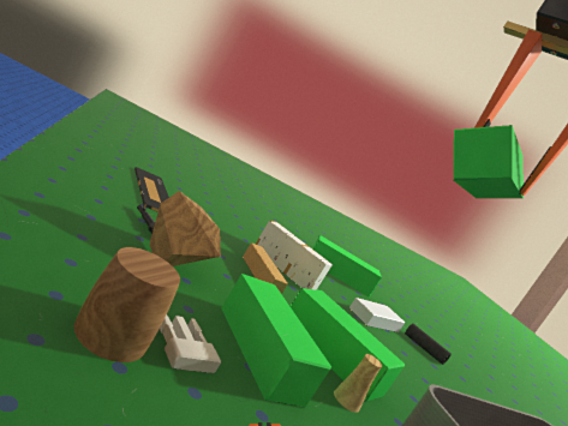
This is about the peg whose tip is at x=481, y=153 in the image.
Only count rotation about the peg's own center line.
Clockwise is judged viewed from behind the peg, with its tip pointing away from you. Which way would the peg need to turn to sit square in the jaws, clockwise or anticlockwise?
Anticlockwise
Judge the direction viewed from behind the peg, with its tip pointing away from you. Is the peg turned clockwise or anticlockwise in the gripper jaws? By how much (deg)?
Clockwise, 31.1°
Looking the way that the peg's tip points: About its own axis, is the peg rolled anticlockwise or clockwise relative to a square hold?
Clockwise
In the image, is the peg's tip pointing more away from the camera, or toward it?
Toward
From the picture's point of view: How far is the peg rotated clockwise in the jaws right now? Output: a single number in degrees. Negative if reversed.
-31.1
